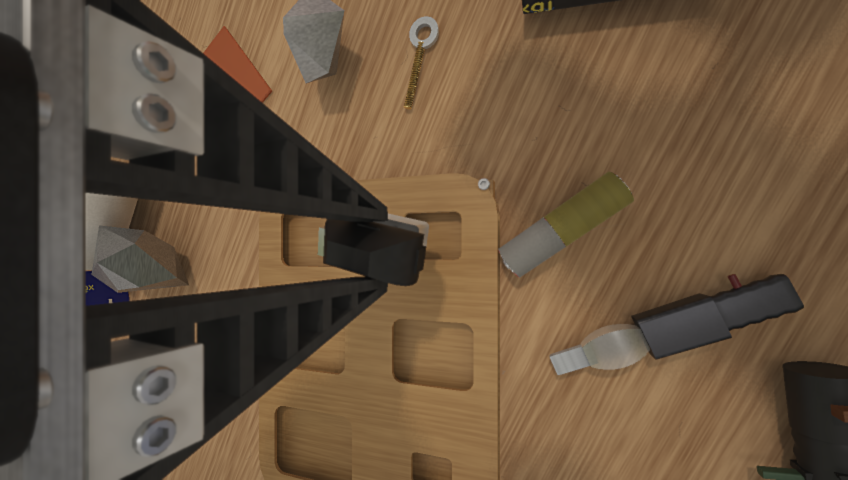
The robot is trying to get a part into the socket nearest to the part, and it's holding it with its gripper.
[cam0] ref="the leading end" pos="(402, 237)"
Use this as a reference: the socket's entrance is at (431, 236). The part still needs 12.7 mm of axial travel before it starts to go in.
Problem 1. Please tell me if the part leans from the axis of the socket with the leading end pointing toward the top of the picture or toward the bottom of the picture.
up
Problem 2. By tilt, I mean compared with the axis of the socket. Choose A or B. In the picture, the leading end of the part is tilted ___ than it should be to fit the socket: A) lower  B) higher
B
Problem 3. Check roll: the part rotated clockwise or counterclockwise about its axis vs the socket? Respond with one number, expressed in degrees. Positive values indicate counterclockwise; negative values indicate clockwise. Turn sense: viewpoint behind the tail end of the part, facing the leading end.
-13
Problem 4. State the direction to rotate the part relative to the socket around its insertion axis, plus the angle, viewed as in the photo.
counterclockwise, 13°
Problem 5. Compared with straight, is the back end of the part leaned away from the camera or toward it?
Away from the camera
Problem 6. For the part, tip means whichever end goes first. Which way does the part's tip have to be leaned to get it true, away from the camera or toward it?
Away
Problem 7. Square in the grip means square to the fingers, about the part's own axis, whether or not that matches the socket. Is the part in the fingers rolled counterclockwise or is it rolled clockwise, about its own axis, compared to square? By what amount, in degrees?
clockwise, 14 degrees
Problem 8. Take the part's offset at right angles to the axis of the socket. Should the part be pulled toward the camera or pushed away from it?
pulled
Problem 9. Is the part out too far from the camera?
Yes
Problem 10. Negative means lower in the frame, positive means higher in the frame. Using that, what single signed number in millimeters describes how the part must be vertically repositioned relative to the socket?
+2 mm
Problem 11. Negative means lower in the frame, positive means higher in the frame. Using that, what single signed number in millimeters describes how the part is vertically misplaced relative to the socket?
-2 mm
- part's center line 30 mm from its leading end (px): (359, 253)
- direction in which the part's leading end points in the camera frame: [0.43, -0.21, 0.88]
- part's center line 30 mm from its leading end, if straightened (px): (367, 234)
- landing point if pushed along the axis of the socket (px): (413, 238)
